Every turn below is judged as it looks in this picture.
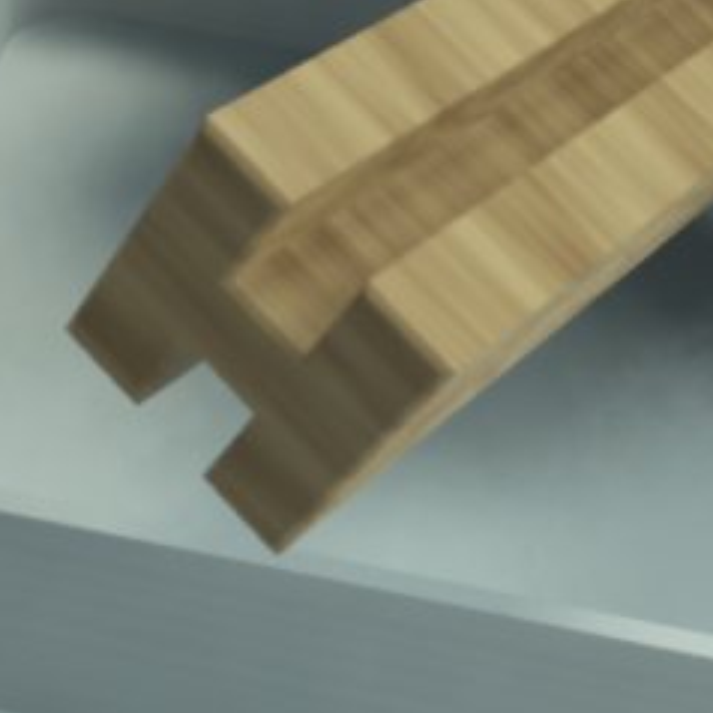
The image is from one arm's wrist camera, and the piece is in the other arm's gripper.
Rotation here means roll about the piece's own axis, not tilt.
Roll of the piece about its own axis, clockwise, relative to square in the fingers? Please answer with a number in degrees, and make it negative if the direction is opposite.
19
